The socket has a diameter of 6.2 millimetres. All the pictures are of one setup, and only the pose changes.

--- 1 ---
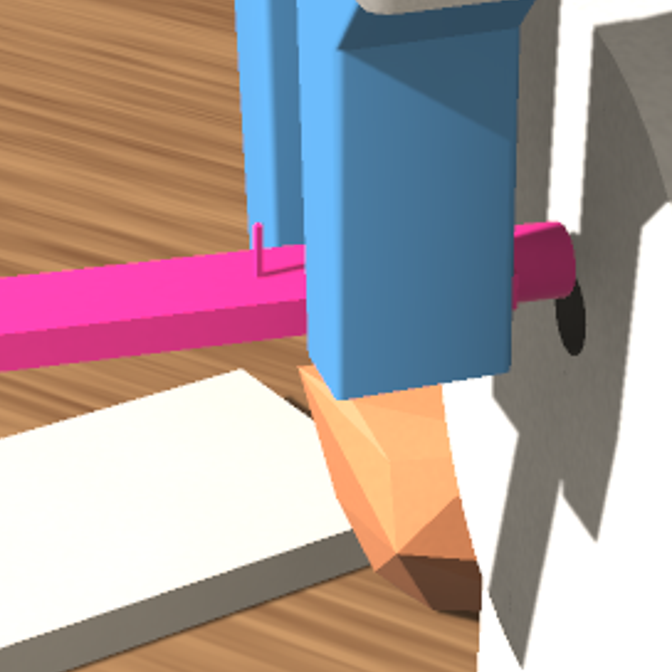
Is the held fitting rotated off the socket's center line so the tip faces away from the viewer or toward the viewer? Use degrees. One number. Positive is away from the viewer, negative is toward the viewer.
-0.5
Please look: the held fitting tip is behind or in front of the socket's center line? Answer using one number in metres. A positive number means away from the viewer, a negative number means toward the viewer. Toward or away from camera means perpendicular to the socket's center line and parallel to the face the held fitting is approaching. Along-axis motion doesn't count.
-0.0029

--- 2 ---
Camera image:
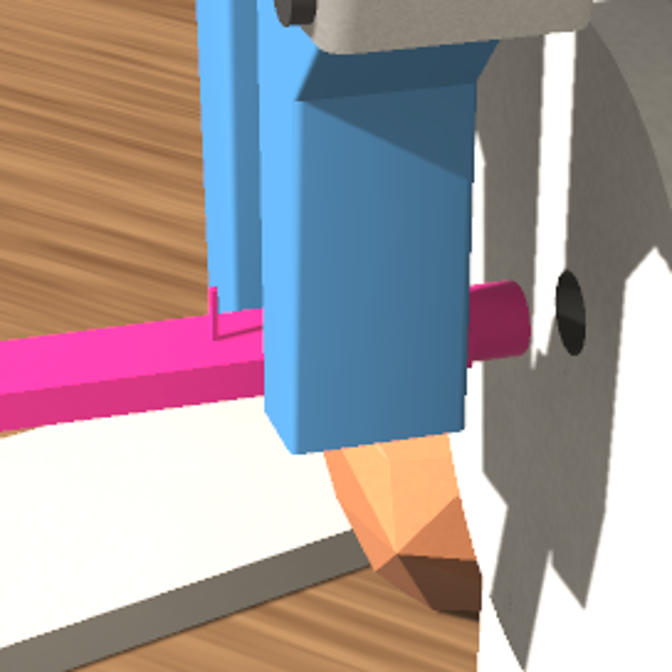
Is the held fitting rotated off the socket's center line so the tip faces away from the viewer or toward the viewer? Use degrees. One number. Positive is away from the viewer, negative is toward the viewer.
-0.8
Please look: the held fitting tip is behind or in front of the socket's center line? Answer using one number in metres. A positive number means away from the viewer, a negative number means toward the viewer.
0.0000

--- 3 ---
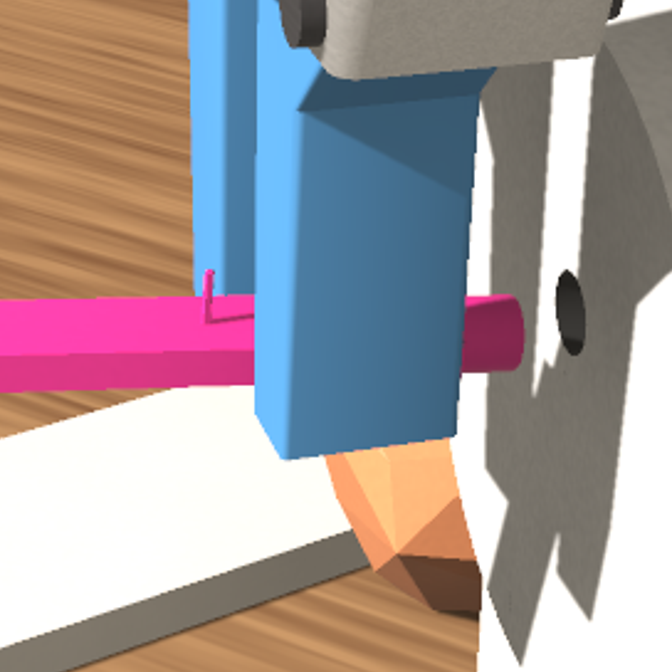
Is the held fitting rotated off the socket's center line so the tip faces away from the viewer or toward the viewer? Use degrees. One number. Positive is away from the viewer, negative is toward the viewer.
-0.8
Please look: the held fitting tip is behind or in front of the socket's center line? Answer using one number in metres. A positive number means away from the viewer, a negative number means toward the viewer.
-0.0016

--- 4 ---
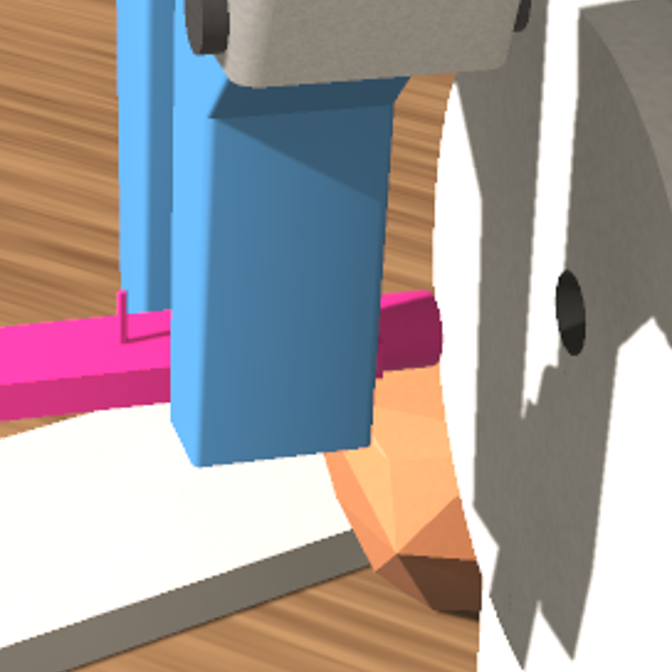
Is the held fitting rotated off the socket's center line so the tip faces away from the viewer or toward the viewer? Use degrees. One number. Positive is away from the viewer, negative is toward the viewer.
0.0
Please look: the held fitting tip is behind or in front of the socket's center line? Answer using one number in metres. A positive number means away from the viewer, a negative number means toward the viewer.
0.0000

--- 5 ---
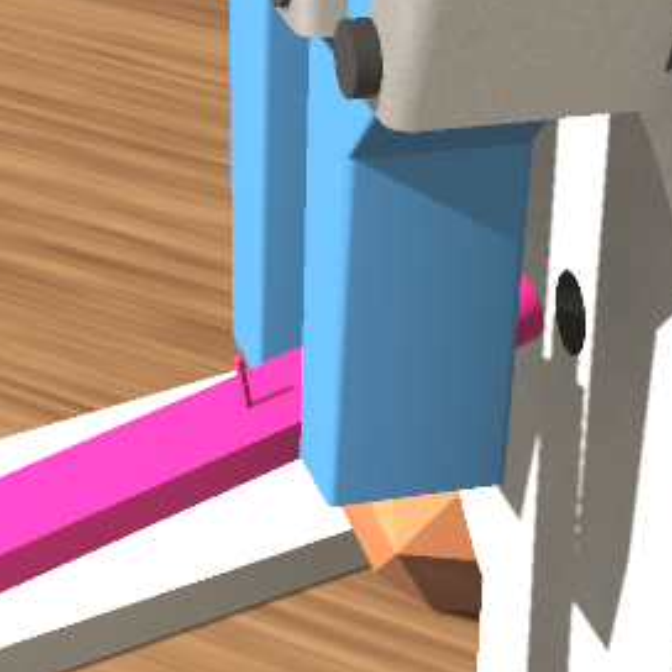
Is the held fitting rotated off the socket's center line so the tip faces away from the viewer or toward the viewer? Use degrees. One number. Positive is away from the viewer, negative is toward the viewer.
6.6
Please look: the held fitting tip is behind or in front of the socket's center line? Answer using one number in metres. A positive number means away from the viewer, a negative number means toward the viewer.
-0.0007

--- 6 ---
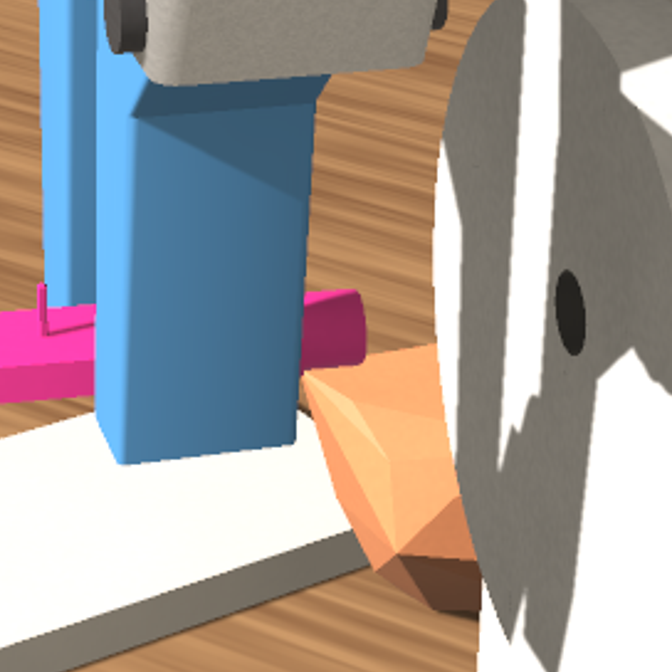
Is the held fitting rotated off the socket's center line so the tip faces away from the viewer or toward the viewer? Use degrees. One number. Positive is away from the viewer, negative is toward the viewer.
-4.3
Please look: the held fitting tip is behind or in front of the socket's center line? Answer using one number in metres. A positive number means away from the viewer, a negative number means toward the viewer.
0.0015

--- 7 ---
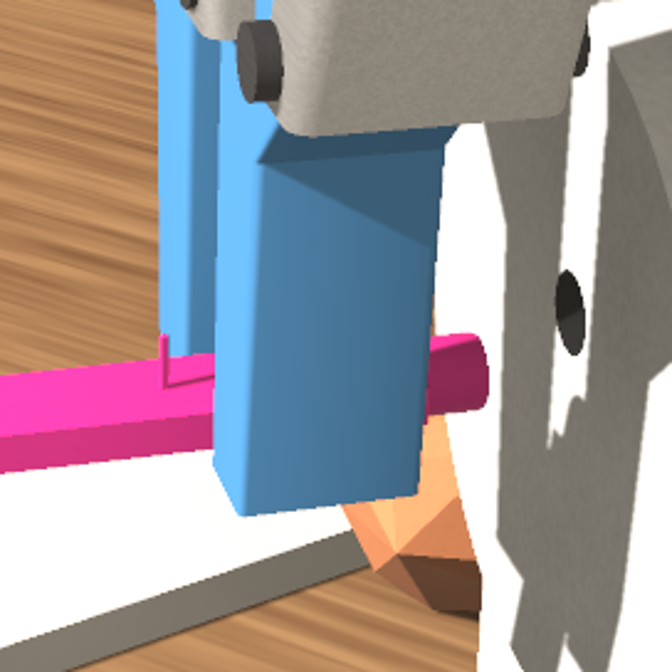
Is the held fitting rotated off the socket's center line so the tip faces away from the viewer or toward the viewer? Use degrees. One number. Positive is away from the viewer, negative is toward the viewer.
0.0
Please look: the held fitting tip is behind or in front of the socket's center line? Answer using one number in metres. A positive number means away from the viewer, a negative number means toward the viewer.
-0.0041

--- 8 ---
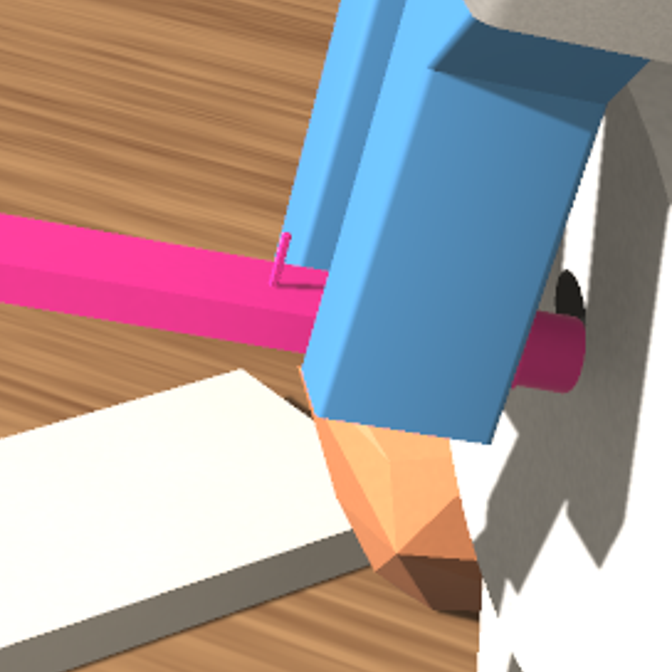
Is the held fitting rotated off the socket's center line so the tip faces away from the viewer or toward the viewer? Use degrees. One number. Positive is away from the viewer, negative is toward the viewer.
-0.3
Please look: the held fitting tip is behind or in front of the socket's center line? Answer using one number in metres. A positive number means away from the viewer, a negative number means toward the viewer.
-0.0036
